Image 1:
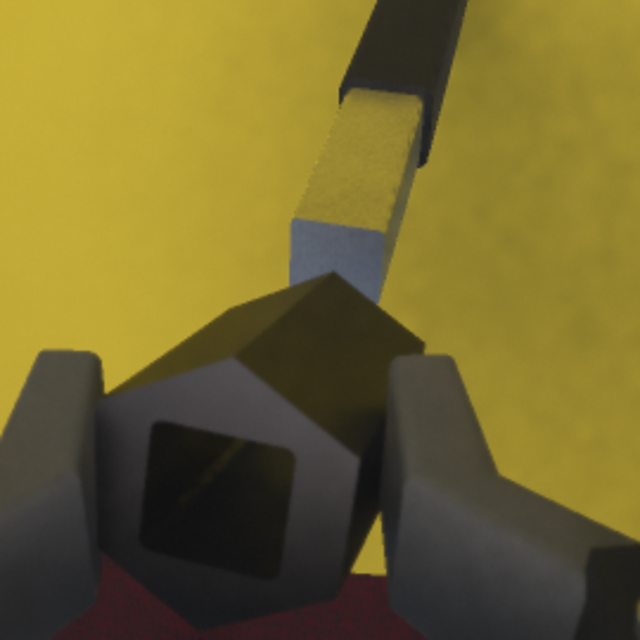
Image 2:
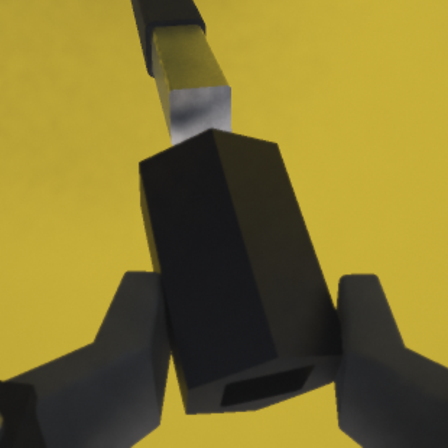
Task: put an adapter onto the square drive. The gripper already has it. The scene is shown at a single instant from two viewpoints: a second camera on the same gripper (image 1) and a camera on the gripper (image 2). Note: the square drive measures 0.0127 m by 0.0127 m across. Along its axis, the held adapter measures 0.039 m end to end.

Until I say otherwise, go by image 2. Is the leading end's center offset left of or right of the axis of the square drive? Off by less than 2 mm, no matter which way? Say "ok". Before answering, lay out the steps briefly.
Leading end at [206, 174], square drive at [201, 116]
Gap along the axis ≈ 23.2 mm
Pushed straight on, it lands at [187, 116]
Its miss has a component of 13.3 px left
Scale that way ≈ 4.9 px/mm
Offset = 13.3 / 4.9 = 2.7 mm
Answer: left
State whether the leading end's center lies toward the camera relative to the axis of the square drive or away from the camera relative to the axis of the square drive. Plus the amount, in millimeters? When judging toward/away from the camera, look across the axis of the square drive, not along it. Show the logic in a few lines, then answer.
Image 2: leading end at [206, 174], square drive at [201, 116]
Image 1: leading end at [319, 380], square drive at [335, 262]
Let g be the gap along the axis, d the offset away from image 2's camera, and s the offset to the right in image 2
s ≈ -2.7 mm
In image 2 it looks 9.9 mm out along the axis: 0.47 g + 0.88 d + 0.02 s = 9.9
In image 1 it looks 13.9 mm out along the axis: 0.61 g - 0.69 d + 0.38 s = 13.9
Solving: g = 23.2 mm, d = -1.1 mm
Answer: toward, 1.1 mm
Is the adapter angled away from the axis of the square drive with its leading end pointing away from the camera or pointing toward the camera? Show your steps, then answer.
If it were straight, the adapter would be seen about 33° from end-on
It's seen about 57° from end-on
Its back end leans 57 - 33 = 24° away from the camera, so its leading end points toward the camera
Answer: toward
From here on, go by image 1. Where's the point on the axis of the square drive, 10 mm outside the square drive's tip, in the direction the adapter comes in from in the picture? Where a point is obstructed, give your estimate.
[319, 307]
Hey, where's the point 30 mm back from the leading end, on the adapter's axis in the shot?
[245, 466]
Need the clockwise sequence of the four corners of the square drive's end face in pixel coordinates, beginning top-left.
[291, 217], [385, 231], [378, 306], [288, 291]
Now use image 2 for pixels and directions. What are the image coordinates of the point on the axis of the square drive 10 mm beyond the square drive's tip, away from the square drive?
[209, 138]
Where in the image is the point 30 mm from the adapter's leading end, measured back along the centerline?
[249, 332]
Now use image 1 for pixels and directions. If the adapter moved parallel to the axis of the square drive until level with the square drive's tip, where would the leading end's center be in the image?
[356, 267]
